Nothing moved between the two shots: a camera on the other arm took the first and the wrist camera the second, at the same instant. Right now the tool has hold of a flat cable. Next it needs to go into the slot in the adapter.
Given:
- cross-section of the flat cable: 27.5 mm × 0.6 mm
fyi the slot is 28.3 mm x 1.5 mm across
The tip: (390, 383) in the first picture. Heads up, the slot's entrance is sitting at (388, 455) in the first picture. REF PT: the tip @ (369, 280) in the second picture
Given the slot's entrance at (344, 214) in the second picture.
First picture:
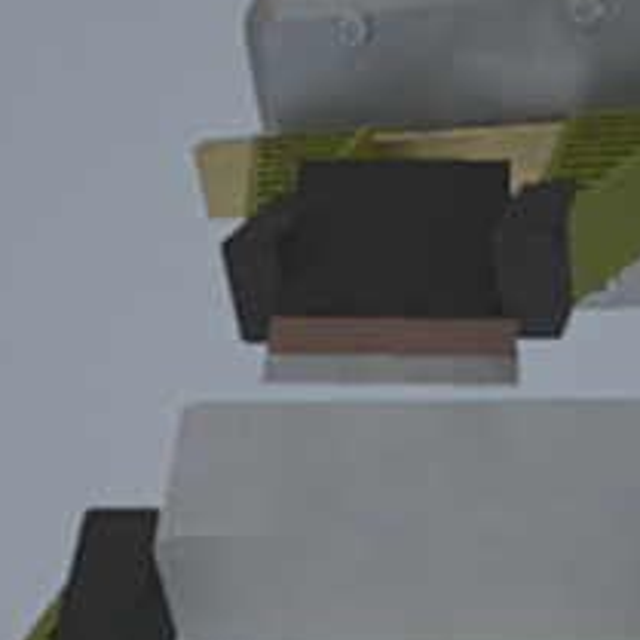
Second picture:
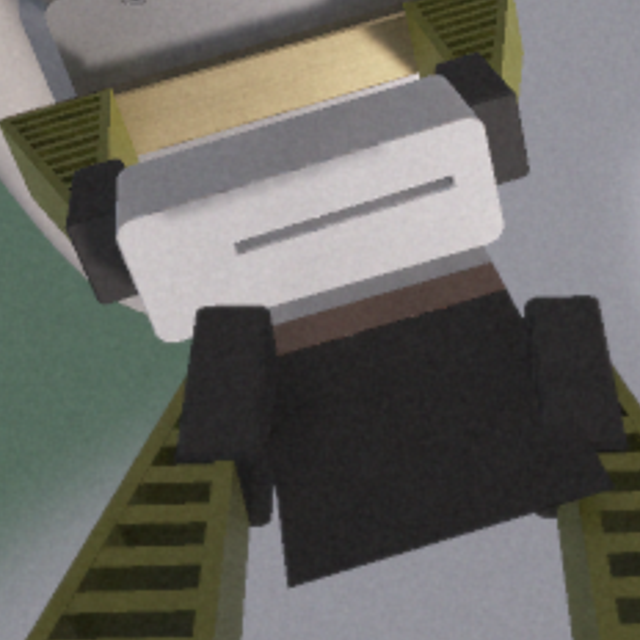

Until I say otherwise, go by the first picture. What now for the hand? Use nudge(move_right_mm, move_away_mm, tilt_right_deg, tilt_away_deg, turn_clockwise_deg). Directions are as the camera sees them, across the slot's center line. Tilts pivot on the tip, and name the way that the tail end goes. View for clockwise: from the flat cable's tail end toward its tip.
nudge(-0.1, -2.5, -2, 0, 0)
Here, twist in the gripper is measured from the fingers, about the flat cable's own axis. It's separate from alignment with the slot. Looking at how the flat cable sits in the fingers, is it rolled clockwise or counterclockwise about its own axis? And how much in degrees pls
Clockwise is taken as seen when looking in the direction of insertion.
11 deg counterclockwise
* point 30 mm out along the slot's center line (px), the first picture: (391, 261)
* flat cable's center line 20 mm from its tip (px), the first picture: (398, 264)
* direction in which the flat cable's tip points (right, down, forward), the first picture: [-0.03, 0.75, -0.66]
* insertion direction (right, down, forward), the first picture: [0.01, 0.75, -0.66]
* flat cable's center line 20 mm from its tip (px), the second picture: (402, 381)
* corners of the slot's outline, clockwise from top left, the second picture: (233, 243), (451, 176), (453, 186), (236, 253)
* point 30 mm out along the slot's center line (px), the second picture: (398, 345)
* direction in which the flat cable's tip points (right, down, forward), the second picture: [-0.19, -0.46, 0.87]
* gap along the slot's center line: 12.5 mm
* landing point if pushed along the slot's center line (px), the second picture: (349, 231)
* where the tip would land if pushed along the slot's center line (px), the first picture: (388, 472)
